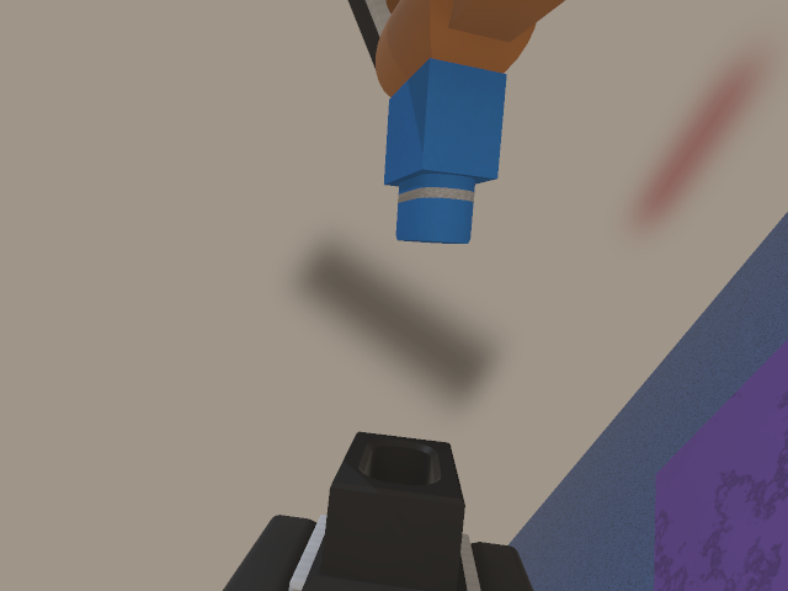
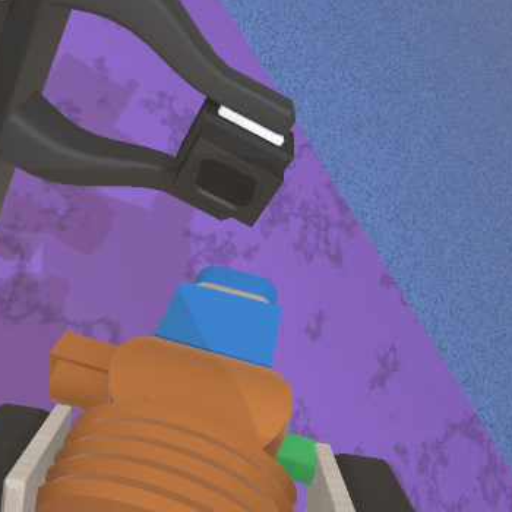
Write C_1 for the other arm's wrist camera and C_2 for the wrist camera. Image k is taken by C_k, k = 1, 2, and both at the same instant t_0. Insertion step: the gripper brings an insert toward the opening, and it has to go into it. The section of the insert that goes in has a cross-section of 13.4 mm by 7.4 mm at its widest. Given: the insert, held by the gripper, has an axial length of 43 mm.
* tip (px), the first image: (430,242)
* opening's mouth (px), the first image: (401,459)
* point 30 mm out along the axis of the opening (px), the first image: (427,213)
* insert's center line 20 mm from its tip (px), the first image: (442,88)
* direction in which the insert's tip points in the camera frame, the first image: [-0.07, 0.99, 0.10]
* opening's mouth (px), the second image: (226,184)
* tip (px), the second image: (236,288)
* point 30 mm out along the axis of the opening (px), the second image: (205,279)
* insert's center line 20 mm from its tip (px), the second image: (207,377)
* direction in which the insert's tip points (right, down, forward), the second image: [0.27, -0.37, 0.89]
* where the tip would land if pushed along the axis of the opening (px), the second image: (248,200)
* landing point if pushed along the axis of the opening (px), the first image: (409,445)
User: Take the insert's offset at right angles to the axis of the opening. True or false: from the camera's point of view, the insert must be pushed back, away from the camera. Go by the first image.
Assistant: False
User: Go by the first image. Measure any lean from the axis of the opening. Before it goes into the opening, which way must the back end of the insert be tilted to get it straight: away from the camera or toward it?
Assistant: The back end must be tilted 7° away from the camera.
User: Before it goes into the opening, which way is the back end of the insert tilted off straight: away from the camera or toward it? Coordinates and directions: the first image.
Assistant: The back end is tilted 7° toward the camera.
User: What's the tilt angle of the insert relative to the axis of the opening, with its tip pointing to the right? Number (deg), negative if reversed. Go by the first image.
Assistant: 2
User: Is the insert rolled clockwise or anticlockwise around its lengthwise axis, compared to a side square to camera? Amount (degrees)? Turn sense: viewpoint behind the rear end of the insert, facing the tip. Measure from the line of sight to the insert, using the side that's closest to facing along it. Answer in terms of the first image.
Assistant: 22° anticlockwise
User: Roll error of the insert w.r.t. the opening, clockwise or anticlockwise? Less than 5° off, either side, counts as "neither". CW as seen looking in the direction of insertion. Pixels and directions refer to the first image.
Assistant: anticlockwise
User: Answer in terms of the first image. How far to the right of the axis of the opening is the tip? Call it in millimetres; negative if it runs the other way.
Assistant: 1
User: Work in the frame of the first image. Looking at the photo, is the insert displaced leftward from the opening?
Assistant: No
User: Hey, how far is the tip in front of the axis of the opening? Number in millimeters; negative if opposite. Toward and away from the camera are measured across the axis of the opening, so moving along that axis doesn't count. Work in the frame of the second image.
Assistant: -3
